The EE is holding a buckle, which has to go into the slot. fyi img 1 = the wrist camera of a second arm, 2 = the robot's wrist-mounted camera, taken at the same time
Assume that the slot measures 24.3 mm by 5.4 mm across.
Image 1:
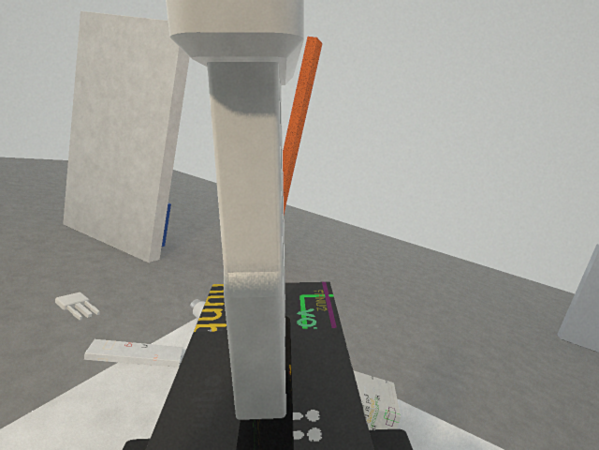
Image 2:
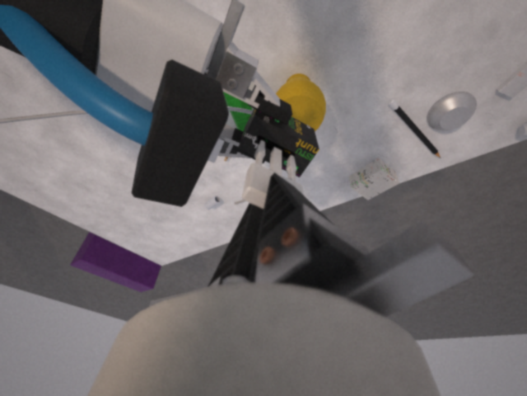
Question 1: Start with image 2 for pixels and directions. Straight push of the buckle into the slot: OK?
Yes. It's lined up and straight, so slide it straight in.
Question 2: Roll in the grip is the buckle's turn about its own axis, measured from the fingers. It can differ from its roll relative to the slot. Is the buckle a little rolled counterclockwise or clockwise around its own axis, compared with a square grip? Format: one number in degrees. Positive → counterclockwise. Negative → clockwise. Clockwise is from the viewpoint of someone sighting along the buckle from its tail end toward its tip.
11
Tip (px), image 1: (266, 340)
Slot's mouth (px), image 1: (269, 375)
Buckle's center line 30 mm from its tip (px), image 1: (255, 58)
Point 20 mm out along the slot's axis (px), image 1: (263, 216)
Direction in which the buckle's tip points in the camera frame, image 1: [0.00, 0.95, 0.31]
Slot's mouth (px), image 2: (275, 148)
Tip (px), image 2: (276, 151)
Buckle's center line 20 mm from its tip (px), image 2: (275, 169)
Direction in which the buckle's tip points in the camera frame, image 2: [0.05, -0.59, 0.81]
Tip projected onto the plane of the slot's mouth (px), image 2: (276, 148)
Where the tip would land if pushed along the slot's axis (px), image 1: (267, 372)
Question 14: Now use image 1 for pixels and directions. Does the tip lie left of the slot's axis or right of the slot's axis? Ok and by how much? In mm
Left, 0.2 mm
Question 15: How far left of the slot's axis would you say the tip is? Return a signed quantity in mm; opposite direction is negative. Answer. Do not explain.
0.2
